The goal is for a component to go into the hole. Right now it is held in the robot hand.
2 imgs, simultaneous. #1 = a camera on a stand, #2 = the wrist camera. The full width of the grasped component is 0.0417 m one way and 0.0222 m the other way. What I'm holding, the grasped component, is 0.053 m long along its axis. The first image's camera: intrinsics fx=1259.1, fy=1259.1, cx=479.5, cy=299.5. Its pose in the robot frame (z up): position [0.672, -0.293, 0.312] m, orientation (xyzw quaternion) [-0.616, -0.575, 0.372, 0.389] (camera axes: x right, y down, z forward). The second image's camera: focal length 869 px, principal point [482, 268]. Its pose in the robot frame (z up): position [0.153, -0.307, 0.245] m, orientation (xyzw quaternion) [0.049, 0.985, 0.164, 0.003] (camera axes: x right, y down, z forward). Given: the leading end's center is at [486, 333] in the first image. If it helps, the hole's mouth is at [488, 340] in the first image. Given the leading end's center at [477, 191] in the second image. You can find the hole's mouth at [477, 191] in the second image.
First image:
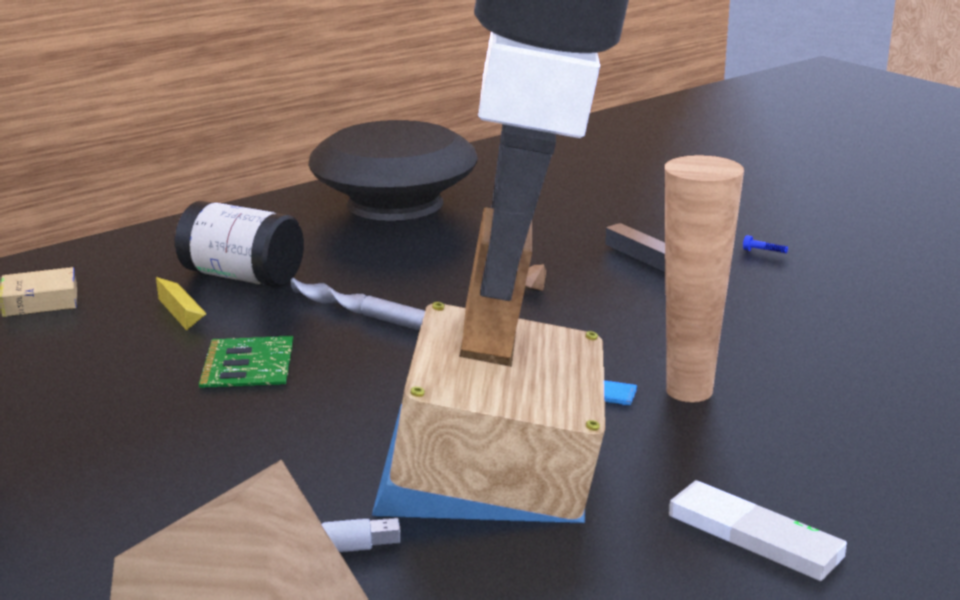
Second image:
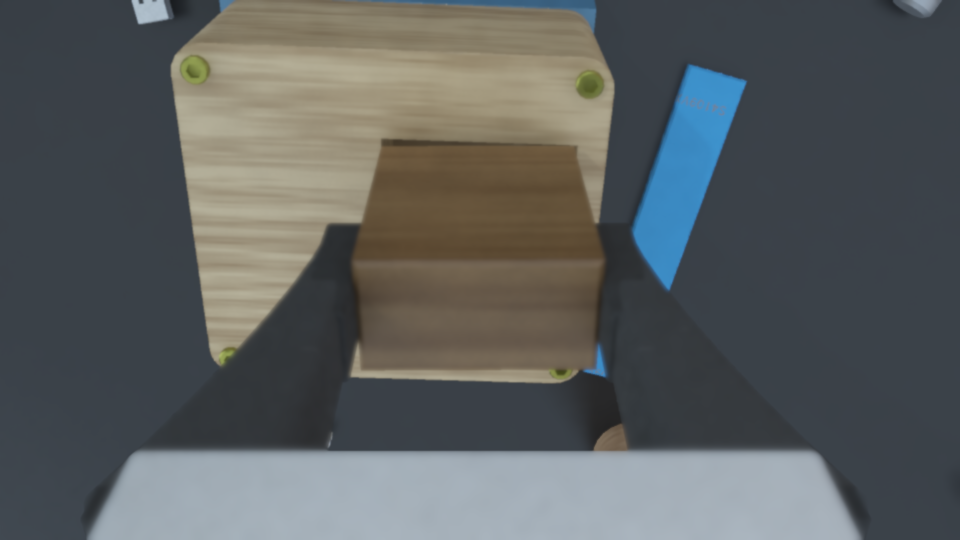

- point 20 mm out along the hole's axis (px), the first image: [496, 301]
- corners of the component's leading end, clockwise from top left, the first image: [466, 311], [509, 318], [508, 357], [462, 350]
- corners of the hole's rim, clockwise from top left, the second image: [380, 138], [577, 145], [568, 241], [382, 235]
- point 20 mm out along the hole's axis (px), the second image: [477, 231]
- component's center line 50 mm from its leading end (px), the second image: [478, 309]
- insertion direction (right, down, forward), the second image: [0.00, -0.49, 0.87]
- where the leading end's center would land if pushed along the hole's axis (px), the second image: [477, 186]
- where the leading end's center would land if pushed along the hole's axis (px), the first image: [485, 339]

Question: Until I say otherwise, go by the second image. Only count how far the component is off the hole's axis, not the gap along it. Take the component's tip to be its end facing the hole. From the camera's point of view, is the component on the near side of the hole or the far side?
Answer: The near side.

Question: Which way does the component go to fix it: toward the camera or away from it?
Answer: Away from the camera, 1 mm.

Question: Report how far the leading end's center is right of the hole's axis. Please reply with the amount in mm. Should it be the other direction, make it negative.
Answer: 0

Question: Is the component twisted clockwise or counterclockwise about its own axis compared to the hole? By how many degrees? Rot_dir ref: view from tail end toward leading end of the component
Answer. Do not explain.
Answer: counterclockwise, 2 degrees

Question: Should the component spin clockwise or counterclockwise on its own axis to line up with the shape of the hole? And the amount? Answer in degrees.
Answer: clockwise, 2 degrees

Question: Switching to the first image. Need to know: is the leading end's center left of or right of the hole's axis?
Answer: left
